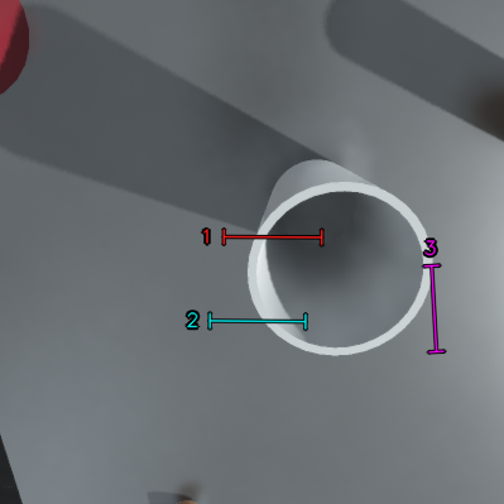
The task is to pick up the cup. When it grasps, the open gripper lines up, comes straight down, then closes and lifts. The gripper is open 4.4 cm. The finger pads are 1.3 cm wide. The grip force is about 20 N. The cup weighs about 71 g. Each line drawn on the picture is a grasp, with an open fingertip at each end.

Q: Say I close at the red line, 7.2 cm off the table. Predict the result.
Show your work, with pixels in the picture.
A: Open fingertips: (223, 236) and (321, 237)
Way in: clear.
The fingers overlap it by 4.1 cm from their tips.
Width at the pads: 0.5 cm
Once gripped, the pads press on it about 10° from head-on.
Weight: about 71 g
Center of mass: (325, 232), 3.2 cm horizontally from the middle of where it's gripped
The pads can hold that.
Answer: It's held firmly, and lifts cleanly.
